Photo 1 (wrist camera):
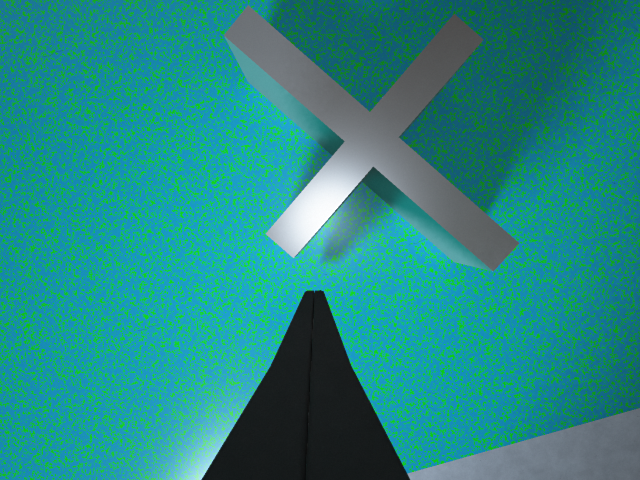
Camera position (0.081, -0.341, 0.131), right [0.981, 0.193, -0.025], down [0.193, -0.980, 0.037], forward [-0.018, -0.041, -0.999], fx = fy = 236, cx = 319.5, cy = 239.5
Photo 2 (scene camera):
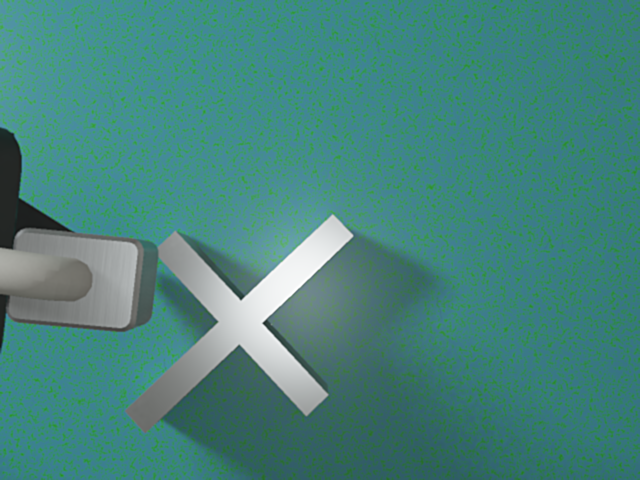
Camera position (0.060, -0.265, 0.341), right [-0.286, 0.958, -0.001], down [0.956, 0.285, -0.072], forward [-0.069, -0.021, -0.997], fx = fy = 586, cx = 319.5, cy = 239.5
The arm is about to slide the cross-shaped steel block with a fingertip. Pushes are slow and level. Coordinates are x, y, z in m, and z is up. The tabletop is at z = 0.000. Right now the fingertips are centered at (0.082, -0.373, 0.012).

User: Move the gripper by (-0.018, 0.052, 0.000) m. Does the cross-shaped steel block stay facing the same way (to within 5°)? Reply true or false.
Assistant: false

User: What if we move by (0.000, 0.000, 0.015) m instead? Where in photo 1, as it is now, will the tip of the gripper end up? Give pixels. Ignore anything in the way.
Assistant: (312, 302)

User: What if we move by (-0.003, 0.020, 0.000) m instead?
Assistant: (316, 255)

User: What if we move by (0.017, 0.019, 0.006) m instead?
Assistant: (356, 266)
